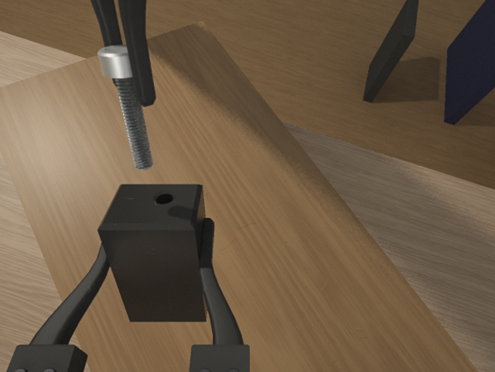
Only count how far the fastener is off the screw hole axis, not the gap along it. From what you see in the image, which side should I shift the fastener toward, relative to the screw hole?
The right
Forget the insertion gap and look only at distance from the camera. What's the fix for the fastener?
Move it away from the camera.
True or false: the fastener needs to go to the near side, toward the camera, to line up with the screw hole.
False
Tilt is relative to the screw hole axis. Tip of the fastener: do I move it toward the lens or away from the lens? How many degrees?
Away from the lens, 2°
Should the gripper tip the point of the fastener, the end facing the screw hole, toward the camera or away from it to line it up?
Away from it
